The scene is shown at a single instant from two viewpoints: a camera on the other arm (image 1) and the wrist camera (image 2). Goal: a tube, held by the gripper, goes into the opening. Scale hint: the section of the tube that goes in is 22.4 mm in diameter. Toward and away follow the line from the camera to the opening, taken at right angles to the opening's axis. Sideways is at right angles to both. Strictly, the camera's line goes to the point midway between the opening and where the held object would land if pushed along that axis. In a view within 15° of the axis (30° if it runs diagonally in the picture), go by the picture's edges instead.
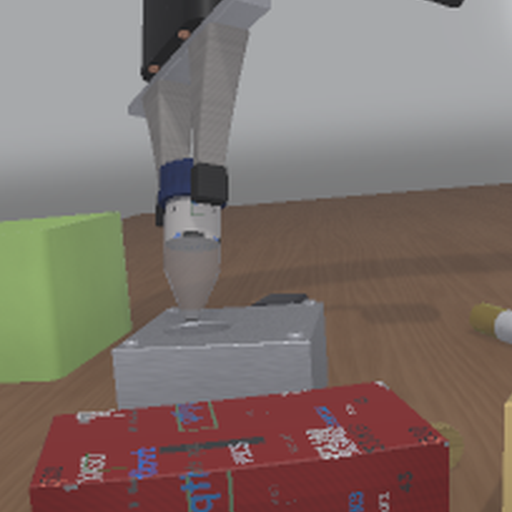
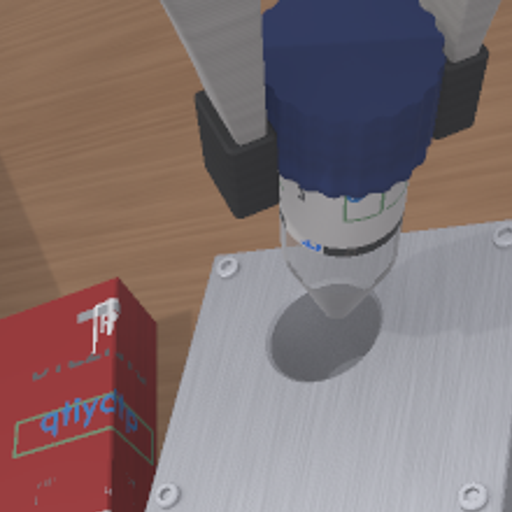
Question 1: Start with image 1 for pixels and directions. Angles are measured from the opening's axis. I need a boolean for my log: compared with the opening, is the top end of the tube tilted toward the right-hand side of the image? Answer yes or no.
yes
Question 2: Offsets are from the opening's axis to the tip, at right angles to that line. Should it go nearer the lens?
Yes
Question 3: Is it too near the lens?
No
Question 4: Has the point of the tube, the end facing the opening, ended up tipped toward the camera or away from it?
Toward the camera
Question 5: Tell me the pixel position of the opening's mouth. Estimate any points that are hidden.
(197, 328)
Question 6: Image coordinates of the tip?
(191, 320)
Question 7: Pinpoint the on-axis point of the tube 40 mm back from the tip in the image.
(192, 222)
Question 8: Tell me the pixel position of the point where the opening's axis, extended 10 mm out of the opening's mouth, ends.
(195, 302)
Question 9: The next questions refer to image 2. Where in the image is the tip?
(336, 308)
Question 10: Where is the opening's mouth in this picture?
(322, 329)
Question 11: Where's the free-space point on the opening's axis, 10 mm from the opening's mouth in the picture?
(305, 299)
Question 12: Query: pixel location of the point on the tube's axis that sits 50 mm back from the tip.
(345, 117)
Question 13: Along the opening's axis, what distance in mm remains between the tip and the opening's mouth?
3 mm
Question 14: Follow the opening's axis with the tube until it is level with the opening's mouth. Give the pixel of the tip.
(340, 316)
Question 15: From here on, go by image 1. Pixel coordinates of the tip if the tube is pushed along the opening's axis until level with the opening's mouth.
(191, 326)
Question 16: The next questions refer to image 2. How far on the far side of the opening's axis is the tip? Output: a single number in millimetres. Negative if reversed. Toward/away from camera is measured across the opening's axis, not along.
1
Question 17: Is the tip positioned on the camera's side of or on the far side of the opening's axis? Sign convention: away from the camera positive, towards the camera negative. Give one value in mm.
1
